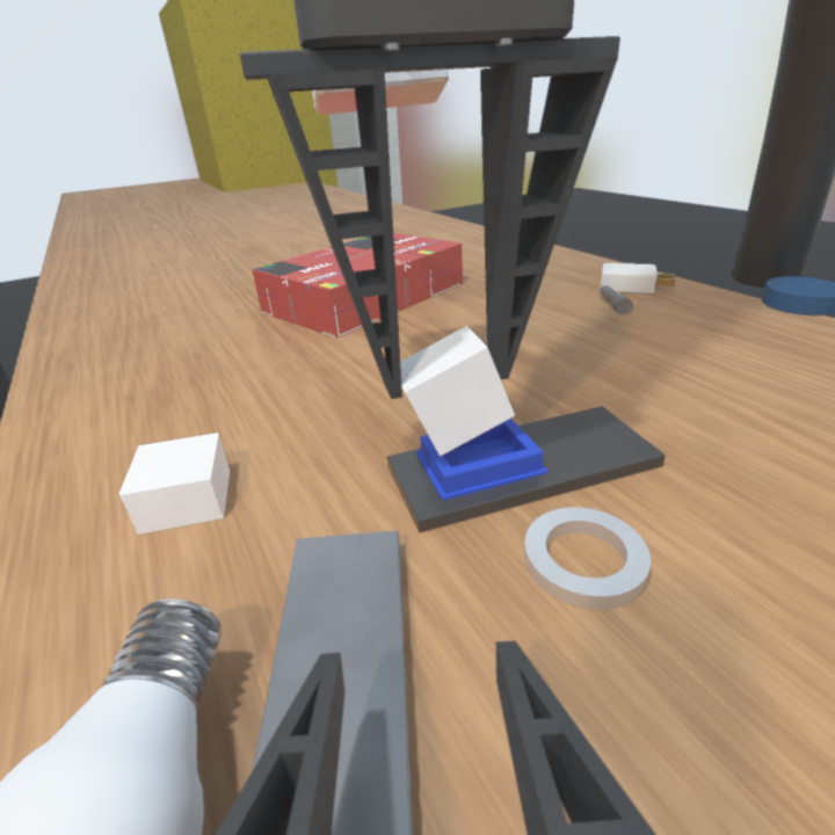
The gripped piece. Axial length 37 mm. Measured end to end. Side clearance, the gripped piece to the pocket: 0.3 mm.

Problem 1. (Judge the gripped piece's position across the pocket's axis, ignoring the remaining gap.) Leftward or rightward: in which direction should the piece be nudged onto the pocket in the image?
Rightward
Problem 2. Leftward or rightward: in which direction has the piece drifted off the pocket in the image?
Leftward
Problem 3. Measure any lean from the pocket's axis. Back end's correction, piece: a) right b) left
a
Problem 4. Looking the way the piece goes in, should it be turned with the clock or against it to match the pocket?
Against it
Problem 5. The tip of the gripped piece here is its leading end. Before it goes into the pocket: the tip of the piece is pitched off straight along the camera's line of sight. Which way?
Away from the lens
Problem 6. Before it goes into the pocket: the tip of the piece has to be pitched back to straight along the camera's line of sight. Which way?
Toward the lens
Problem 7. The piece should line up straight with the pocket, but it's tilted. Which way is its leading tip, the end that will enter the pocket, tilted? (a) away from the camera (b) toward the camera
a
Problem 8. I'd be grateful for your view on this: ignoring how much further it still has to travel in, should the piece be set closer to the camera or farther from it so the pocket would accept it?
farther
